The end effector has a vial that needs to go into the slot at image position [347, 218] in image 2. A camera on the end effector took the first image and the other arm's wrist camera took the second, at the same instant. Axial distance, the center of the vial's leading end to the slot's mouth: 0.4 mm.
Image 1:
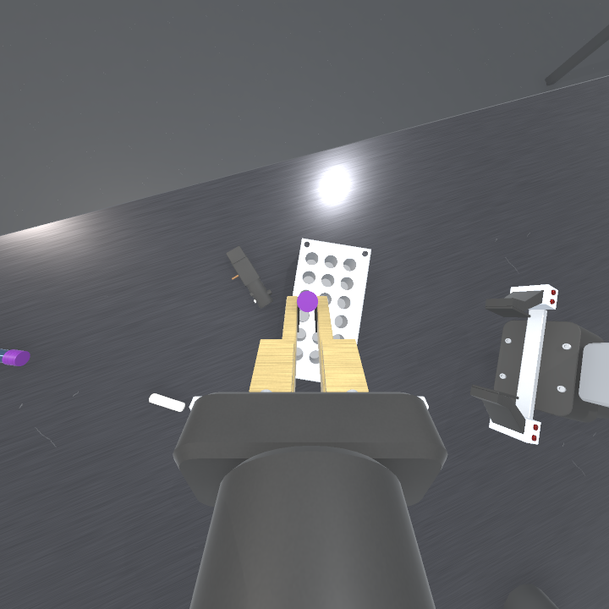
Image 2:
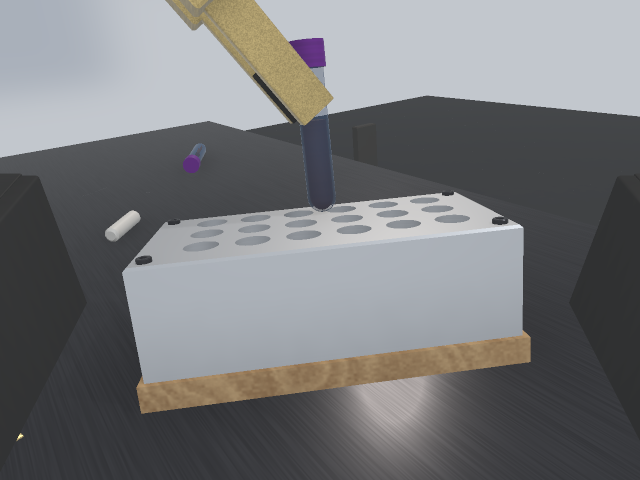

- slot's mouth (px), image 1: (324, 299)
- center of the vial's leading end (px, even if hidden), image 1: (306, 304)
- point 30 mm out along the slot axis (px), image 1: (328, 296)
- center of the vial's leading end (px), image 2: (323, 211)
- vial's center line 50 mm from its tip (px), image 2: (309, 83)
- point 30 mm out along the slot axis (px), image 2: (340, 138)
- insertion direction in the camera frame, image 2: [0.09, 0.96, 0.26]
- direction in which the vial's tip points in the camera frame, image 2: [0.10, 0.96, 0.27]
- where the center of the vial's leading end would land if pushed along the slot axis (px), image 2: (323, 212)
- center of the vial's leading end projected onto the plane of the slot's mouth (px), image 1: (306, 304)
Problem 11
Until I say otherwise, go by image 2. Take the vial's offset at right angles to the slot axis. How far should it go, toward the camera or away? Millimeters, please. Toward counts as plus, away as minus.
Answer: +15.0 mm
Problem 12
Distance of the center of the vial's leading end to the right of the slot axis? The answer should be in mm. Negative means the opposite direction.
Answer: -9.1
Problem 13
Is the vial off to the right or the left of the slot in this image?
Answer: The left
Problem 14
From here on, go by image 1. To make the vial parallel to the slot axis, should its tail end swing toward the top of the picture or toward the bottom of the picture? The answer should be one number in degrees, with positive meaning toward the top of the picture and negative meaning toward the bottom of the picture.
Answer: 1
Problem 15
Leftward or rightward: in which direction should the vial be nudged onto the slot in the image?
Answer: Rightward
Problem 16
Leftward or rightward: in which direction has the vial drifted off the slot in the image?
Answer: Leftward
